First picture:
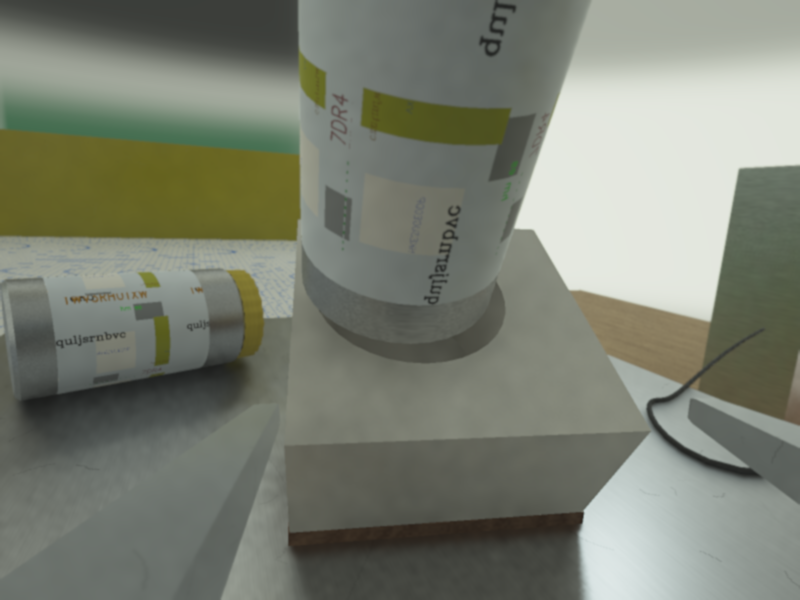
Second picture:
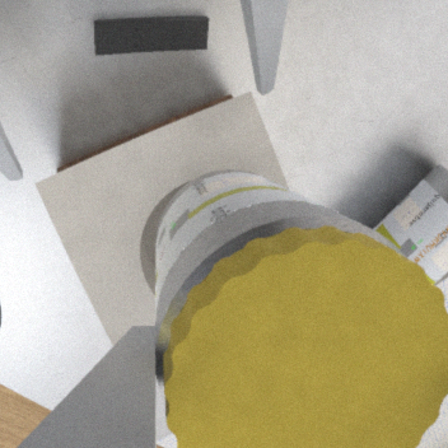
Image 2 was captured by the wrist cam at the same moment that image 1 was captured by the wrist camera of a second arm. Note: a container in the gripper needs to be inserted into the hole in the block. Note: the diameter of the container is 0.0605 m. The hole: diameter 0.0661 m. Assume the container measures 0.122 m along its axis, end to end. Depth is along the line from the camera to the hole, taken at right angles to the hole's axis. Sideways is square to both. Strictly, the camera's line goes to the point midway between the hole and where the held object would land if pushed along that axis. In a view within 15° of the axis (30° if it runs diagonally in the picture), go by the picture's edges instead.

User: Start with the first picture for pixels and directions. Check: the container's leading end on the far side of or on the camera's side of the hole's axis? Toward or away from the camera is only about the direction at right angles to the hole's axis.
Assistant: camera's side
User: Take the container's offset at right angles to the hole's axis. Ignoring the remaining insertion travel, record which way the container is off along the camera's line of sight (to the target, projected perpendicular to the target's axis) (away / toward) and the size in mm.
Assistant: Toward, 5.7 mm
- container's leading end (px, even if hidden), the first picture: (396, 279)
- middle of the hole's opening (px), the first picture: (410, 289)
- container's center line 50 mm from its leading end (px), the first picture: (421, 127)
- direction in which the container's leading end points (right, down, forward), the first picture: [-0.13, 0.74, 0.66]
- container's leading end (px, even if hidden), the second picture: (229, 242)
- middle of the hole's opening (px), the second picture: (216, 252)
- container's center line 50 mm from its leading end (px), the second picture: (251, 277)
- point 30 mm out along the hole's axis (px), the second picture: (225, 272)
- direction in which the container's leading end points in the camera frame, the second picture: [-0.07, -0.19, 0.98]
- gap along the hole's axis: 8.1 mm
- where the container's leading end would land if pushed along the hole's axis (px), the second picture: (226, 237)
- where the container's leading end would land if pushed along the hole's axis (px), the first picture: (393, 297)
